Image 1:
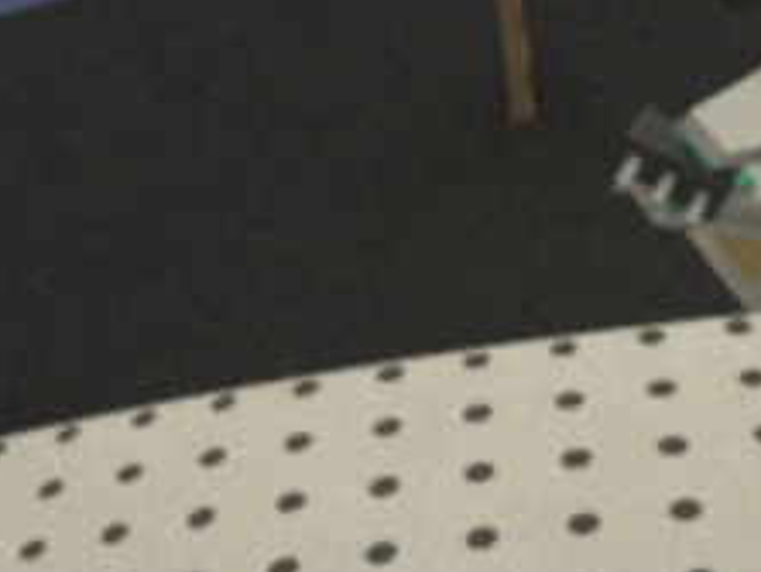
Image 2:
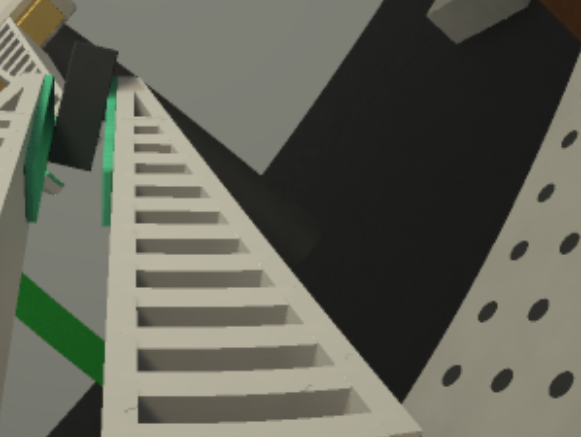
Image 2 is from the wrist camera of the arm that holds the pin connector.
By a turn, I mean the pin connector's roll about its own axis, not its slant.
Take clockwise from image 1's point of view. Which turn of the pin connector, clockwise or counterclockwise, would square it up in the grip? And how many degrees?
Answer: clockwise, 11°
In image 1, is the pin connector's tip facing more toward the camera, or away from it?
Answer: toward
